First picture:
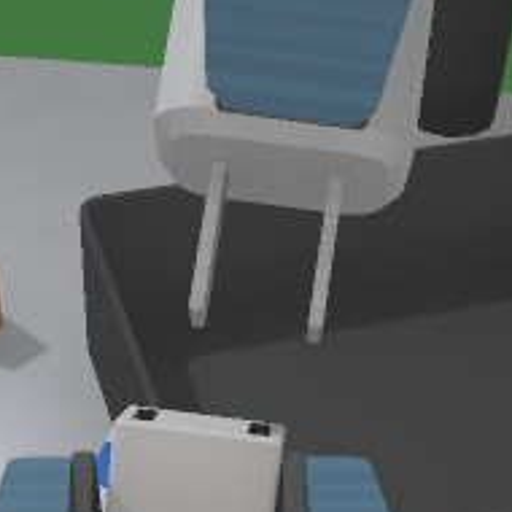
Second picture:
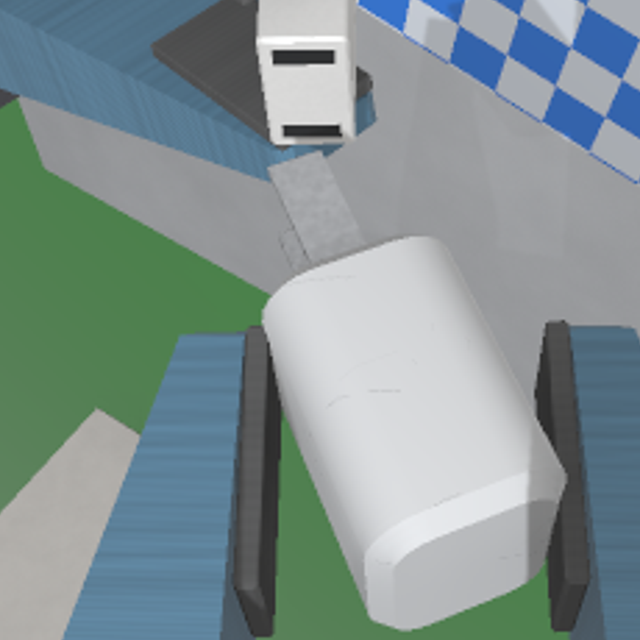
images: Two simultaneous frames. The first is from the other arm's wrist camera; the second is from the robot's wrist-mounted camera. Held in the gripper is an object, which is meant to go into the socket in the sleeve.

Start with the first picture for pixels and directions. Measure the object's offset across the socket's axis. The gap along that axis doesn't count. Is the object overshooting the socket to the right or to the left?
right
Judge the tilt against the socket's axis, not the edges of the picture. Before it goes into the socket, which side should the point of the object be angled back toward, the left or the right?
It should be angled back toward the right.
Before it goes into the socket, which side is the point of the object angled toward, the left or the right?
It's angled toward the left.
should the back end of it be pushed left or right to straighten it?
left
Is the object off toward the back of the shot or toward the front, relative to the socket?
Toward the front
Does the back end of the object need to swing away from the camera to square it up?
No
